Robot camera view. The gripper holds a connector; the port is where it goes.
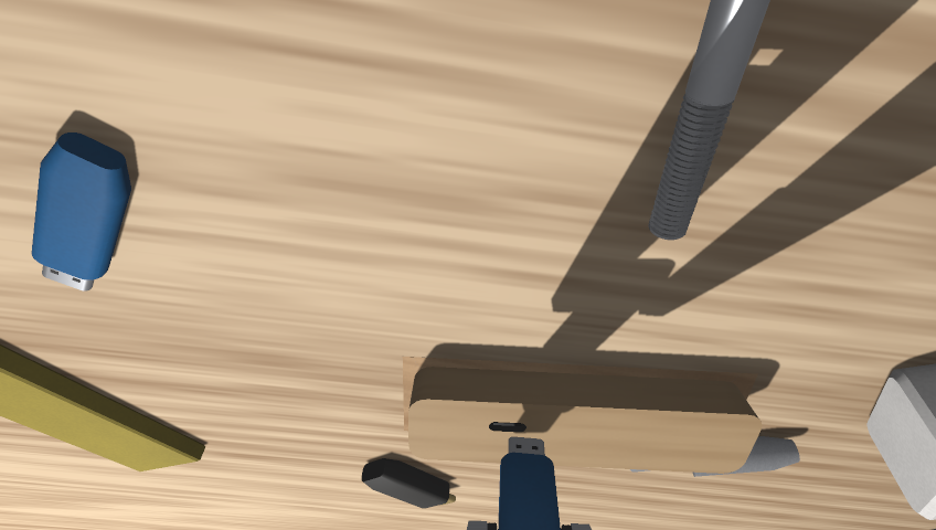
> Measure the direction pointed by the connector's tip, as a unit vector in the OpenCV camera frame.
[0.09, -0.36, 0.93]
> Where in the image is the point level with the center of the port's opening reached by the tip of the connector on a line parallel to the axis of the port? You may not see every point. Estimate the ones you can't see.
[525, 435]
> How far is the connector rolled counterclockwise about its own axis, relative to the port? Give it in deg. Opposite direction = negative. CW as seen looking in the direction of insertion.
1
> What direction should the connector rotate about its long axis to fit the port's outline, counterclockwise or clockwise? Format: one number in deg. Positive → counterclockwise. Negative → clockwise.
-1
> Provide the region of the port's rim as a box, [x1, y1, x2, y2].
[488, 421, 526, 432]
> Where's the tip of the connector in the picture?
[526, 441]
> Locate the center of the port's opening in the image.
[507, 427]
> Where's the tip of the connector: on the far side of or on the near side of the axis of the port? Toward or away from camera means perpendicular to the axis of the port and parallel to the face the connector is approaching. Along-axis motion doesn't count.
far side
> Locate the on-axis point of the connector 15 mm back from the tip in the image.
[527, 493]
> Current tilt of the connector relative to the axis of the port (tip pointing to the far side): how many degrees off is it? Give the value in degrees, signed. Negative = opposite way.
8
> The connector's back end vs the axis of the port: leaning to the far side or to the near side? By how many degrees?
near side, 8°
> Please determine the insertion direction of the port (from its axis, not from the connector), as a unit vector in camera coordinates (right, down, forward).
[0.02, -0.47, 0.88]
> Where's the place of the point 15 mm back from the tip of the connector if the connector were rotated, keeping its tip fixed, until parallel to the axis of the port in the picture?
[532, 500]
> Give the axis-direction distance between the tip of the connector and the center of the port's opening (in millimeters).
1.7 mm
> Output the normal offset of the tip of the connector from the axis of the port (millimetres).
5.0 mm
